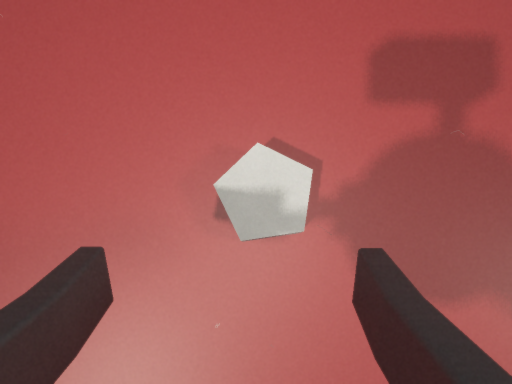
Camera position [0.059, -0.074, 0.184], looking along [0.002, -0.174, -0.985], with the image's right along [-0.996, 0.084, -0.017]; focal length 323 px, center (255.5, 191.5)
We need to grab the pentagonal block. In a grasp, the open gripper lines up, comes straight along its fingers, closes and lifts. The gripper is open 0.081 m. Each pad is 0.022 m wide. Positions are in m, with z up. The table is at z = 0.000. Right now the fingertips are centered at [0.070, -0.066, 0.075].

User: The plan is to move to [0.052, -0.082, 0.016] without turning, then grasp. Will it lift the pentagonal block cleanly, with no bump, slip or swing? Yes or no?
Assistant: No

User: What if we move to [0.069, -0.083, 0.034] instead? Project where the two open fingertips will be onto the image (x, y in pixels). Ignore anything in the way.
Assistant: [152, 229] and [326, 230]

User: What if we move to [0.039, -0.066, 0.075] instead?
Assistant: [201, 267] and [448, 269]

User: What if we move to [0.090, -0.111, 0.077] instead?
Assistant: [46, 147] and [279, 147]
